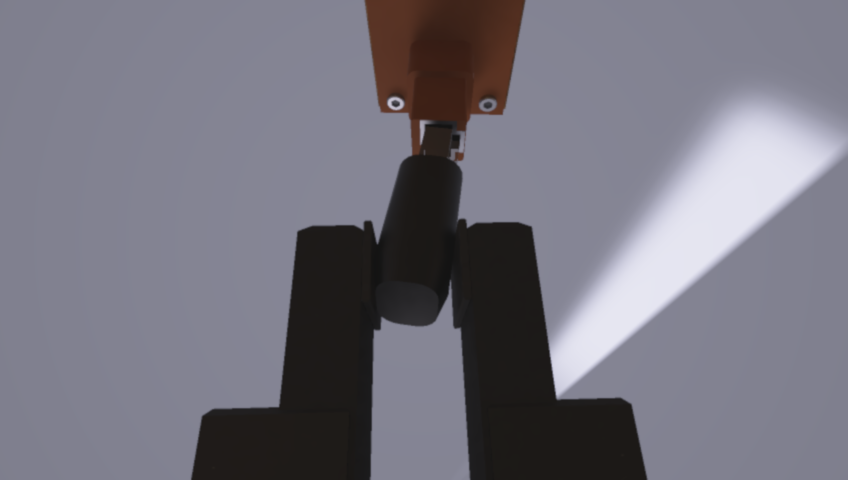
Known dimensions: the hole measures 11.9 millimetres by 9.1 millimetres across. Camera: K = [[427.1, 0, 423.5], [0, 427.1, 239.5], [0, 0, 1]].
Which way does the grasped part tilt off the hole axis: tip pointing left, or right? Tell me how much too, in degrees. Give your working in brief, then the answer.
Tip at (437, 146)
30 mm back along its center line: (421, 232)
If it were straight, that would be at (434, 248)
The difference has a component of 13.2 px left
At about 4.71 px/mm, that's 13.2 / 4.71 = 2.8 mm
Its tail end leans asin(2.8 / 30) = 5° that way, so its tip points right
=> right, 5 deg

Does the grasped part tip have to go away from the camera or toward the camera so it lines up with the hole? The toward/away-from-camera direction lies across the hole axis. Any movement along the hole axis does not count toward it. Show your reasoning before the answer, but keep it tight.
Tip at (437, 146), hole at (438, 141)
Gap along the axis ≈ 2.7 mm
Pushed straight in, it lands at (438, 139)
Its miss has a component of 2.1 px toward the camera
Scale that way ≈ 2.81 px/mm
Offset = 2.1 / 2.81 = 0.7 mm
=> away

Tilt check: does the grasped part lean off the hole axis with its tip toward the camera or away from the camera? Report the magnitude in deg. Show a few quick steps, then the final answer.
If it were straight, the grasped part would be seen about 46° from end-on
It's seen about 36° from end-on
Its tail end leans 46 - 36 = 10° toward the camera, so its tip points away from the camera
=> away, 10 deg
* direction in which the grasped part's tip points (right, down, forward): [0.14, -0.74, 0.66]
